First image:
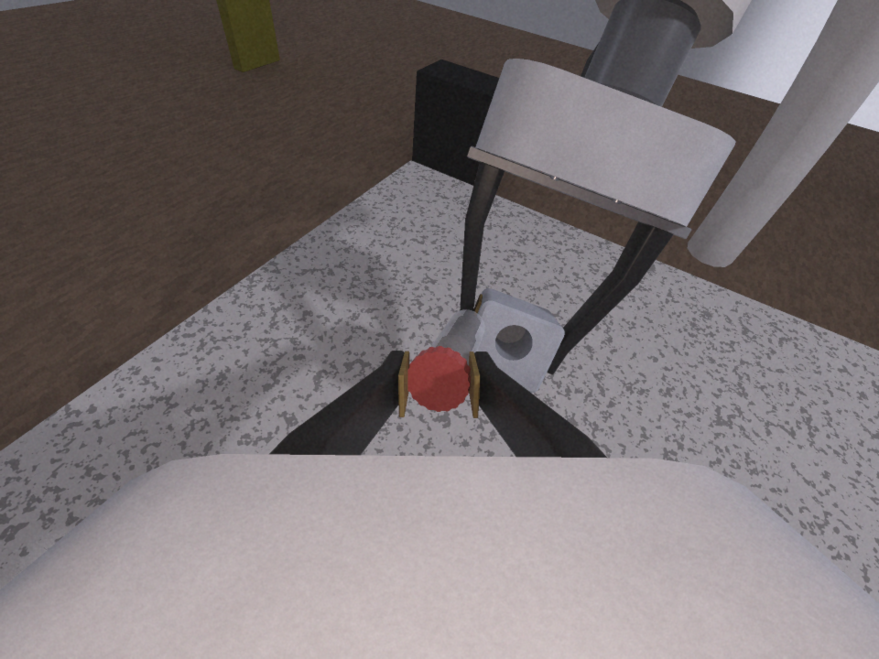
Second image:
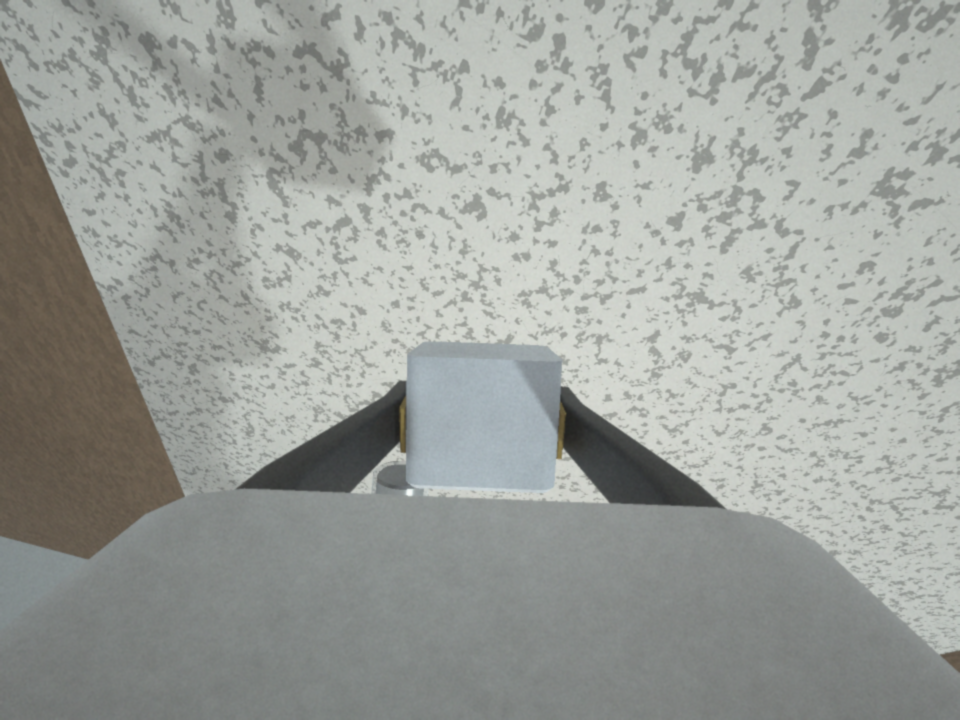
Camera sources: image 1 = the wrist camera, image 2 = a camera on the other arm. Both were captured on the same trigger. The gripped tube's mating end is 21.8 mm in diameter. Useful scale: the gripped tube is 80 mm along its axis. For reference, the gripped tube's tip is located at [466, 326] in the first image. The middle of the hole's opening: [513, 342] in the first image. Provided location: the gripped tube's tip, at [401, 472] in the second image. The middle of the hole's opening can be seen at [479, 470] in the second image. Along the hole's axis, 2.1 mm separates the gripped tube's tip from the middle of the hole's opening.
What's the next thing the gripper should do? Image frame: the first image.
Swing the gripped tube's tail end 7° right, pivoting on its tip. Move the gripped tube 27 mm right and 14 mm away from the camera. Then push it straight in.

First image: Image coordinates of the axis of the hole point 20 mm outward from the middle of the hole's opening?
[516, 353]

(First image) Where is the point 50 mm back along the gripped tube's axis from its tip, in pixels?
[451, 356]

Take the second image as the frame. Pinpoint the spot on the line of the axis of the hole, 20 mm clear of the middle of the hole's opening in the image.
[478, 519]

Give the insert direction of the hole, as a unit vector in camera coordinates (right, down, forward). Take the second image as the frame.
[0.03, -0.99, -0.15]

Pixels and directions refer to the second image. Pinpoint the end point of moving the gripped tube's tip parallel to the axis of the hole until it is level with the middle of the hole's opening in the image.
[401, 467]

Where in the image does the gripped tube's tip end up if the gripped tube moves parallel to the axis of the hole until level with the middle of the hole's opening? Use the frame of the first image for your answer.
[467, 325]

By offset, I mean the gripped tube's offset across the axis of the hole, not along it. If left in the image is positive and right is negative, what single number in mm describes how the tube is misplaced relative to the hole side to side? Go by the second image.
+30 mm
